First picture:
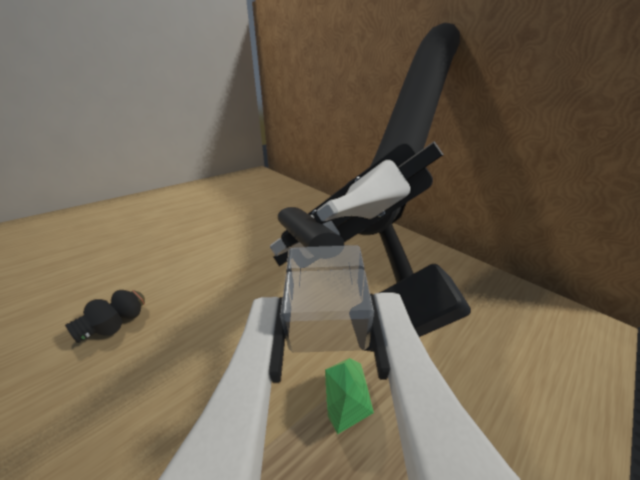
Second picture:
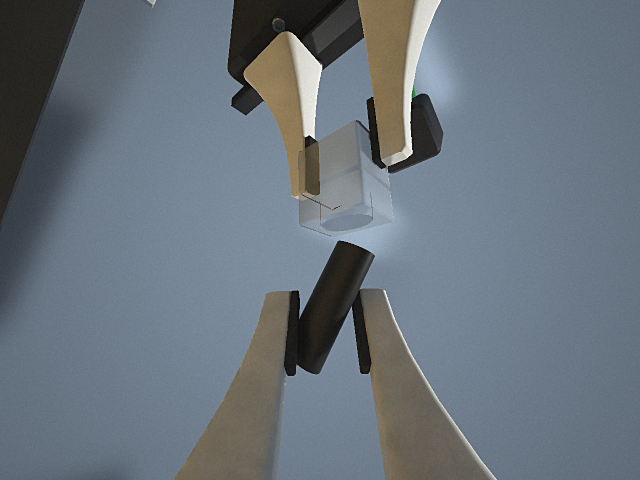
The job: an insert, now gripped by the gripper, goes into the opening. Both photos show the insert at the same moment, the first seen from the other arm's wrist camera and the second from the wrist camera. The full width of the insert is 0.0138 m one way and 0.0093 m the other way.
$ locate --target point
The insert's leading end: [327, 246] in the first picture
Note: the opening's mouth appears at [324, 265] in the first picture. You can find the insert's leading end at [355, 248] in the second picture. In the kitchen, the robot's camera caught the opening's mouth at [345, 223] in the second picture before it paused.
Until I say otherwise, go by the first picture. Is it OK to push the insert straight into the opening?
Not yet. Swing the insert's rear end 27° to the right and 12° nearer to the camera, pivoting on its tip. Twist it 22° clockwise, as seen from its rear end. Move the insert 1.0 mm to the left and 2.3 mm further from the camera. Then push it straight in.
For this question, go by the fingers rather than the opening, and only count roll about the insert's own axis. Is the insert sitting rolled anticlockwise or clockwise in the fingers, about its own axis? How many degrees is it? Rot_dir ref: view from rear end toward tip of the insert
Clockwise, 27°
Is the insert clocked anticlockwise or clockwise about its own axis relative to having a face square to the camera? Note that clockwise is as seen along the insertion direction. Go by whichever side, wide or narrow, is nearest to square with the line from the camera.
Clockwise
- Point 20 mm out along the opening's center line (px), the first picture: [323, 228]
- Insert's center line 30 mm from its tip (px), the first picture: [293, 218]
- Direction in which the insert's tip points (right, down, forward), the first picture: [0.45, 0.37, -0.81]
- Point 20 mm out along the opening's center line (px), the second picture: [350, 299]
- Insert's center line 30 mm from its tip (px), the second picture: [304, 354]
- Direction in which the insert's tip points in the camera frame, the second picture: [0.45, -0.89, 0.12]
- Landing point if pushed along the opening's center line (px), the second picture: [353, 224]
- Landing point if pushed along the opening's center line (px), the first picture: [328, 260]
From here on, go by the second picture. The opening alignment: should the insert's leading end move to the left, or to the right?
Left
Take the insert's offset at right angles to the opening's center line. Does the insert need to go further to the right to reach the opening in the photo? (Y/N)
N
